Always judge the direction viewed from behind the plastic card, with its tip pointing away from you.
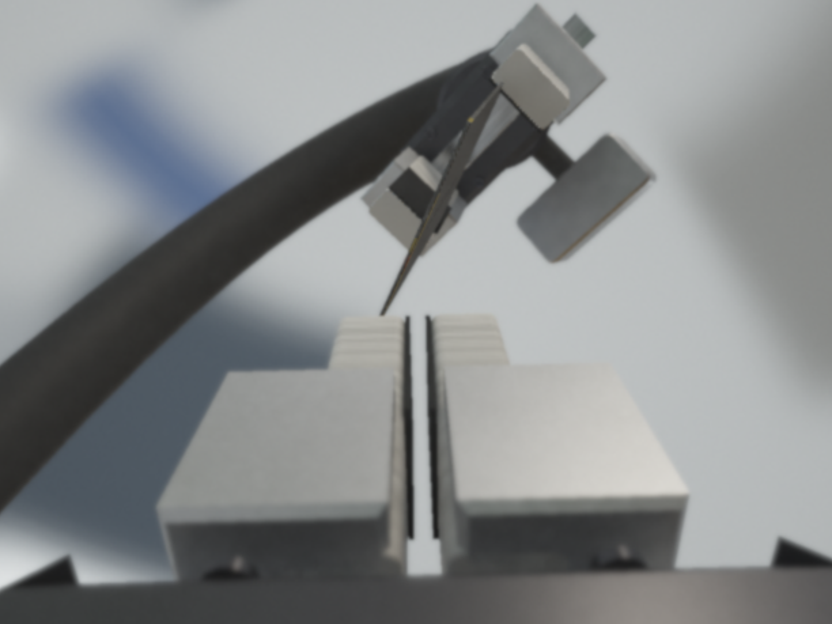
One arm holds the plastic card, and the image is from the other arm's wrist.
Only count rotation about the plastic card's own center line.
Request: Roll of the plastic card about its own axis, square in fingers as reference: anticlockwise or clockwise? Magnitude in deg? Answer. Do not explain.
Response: 19.0° clockwise

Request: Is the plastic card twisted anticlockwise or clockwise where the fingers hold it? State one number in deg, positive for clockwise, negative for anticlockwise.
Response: +19.0
